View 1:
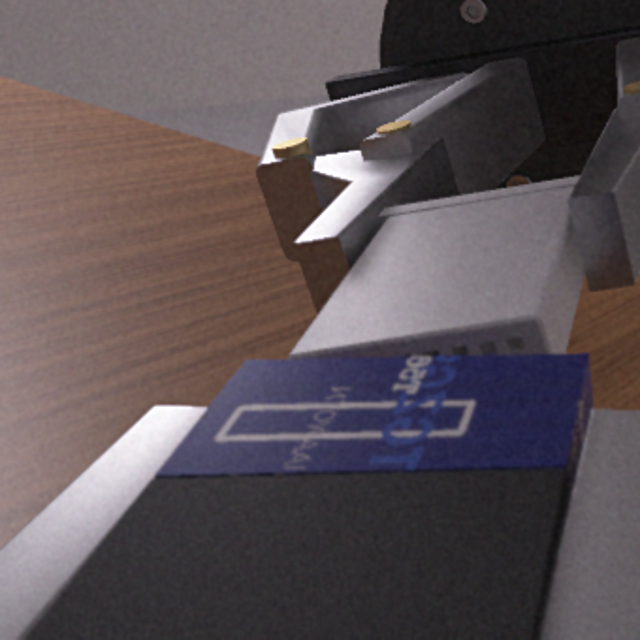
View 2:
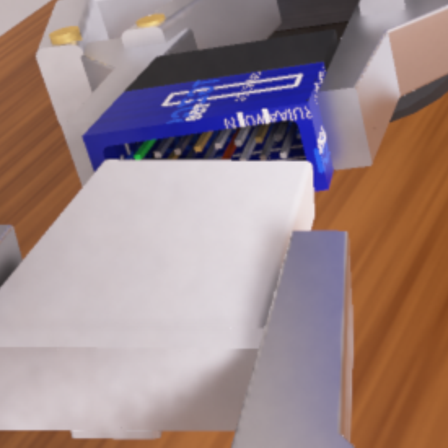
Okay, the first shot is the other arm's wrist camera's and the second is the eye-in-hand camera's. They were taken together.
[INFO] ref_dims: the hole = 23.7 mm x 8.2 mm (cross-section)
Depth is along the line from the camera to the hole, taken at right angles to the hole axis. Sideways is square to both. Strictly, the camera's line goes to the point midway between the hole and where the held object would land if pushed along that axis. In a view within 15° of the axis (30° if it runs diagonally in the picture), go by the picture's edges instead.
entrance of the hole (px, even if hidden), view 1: (428, 414)
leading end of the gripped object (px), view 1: (423, 370)
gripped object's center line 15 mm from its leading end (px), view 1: (469, 275)
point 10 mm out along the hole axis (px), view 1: (461, 338)
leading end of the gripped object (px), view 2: (210, 188)
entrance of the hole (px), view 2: (206, 163)
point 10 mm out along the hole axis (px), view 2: (177, 214)
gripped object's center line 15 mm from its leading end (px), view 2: (161, 282)
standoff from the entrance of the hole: 5.6 mm
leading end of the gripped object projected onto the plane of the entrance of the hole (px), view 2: (224, 161)
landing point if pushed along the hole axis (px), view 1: (401, 416)
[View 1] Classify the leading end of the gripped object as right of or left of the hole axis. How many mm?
1.9 mm left
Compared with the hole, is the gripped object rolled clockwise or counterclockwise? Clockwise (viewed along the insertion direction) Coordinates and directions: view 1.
clockwise
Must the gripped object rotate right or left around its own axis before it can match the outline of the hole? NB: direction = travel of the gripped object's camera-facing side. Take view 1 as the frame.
right
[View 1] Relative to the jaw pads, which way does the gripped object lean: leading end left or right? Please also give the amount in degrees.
1.0° right
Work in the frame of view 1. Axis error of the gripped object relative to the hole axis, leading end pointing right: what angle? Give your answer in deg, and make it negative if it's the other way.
0.0
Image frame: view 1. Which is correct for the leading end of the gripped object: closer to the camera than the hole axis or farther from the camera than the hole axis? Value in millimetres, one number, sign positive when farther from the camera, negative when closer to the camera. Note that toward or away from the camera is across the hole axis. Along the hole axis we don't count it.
1.1
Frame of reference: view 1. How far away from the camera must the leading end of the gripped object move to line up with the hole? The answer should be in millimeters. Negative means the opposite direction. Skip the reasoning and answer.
-1.1
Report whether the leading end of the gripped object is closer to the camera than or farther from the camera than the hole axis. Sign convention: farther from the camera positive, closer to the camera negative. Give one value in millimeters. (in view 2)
-1.2
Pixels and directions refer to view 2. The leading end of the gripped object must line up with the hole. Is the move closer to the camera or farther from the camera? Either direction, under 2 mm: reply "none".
none
